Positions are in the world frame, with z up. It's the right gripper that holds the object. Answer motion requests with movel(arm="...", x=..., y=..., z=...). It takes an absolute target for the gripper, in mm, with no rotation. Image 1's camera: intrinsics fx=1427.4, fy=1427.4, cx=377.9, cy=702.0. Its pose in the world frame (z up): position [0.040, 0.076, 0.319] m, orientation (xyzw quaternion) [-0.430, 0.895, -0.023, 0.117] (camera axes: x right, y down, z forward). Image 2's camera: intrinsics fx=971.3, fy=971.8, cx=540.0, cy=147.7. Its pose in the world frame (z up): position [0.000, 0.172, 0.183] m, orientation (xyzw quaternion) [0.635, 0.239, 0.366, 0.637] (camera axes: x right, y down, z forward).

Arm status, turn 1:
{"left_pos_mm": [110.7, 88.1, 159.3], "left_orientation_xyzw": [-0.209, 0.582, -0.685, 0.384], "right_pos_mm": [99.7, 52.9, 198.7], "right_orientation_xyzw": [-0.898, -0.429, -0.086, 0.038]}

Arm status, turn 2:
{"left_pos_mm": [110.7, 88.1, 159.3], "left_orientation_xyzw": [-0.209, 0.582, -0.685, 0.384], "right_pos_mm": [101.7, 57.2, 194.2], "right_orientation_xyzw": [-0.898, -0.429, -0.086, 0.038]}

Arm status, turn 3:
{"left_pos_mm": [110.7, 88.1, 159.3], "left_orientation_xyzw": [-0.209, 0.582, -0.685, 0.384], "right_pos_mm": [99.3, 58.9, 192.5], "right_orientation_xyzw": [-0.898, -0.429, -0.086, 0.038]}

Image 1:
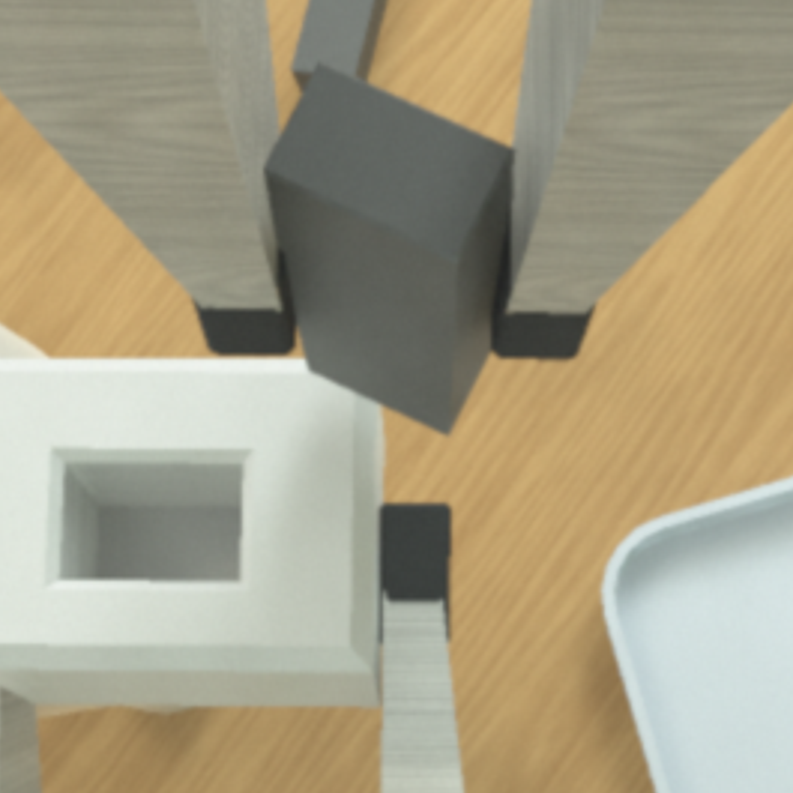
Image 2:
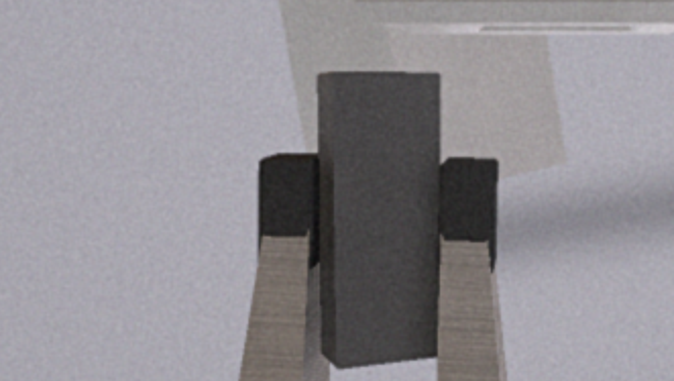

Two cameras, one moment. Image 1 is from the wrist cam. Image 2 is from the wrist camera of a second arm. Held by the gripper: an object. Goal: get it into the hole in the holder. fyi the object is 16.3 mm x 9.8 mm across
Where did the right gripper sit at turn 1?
[99.7, 52.9, 198.7]
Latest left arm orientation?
[-0.209, 0.582, -0.685, 0.384]
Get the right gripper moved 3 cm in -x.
movel(arm="right", x=69.3, y=58.9, z=192.5)
